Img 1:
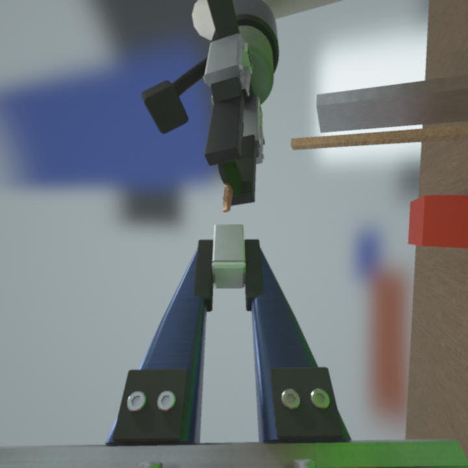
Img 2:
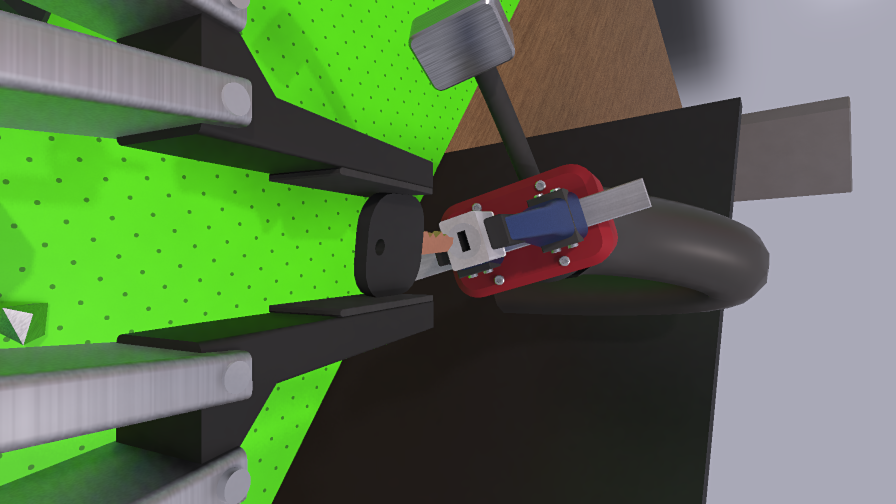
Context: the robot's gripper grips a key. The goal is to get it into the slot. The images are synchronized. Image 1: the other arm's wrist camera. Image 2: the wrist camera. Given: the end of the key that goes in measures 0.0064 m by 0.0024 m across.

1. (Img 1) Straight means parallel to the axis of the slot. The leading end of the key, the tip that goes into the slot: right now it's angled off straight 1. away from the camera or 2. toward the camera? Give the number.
1

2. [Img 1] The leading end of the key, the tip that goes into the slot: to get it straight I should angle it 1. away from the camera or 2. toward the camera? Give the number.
2

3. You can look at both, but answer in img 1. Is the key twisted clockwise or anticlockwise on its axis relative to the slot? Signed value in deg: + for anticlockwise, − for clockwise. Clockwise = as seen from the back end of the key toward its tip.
-24

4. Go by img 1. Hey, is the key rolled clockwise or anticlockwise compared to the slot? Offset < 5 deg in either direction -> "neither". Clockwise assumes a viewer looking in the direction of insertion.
Clockwise

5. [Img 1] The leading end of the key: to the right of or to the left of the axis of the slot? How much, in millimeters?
Left, 2.0 mm

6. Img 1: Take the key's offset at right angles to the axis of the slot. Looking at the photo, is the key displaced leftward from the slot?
Yes

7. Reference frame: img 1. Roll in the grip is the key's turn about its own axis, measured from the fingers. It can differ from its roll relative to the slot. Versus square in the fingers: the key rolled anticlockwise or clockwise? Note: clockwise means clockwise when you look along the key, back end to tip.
Clockwise

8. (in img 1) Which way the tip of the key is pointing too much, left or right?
It points too much to the left.

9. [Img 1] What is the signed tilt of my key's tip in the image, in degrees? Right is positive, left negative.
-5°
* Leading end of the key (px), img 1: [225, 211]
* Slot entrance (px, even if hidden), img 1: [229, 237]
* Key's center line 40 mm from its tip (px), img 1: [231, 166]
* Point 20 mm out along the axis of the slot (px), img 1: [228, 209]
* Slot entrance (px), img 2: [463, 241]
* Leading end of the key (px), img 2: [449, 240]
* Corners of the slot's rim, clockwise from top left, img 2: [456, 232], [464, 229], [470, 249], [462, 252]
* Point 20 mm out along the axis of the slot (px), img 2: [442, 244]
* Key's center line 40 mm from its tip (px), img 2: [374, 246]
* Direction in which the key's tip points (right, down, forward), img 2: [0.45, -0.05, 0.89]
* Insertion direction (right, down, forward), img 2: [0.35, -0.06, 0.93]
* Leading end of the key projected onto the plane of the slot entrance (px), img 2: [468, 237]
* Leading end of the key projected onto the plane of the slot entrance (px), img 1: [224, 236]

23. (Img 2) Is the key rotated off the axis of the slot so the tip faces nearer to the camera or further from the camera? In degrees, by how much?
Nearer, 6 deg

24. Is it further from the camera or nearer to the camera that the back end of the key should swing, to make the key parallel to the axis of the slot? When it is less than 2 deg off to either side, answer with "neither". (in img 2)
Nearer
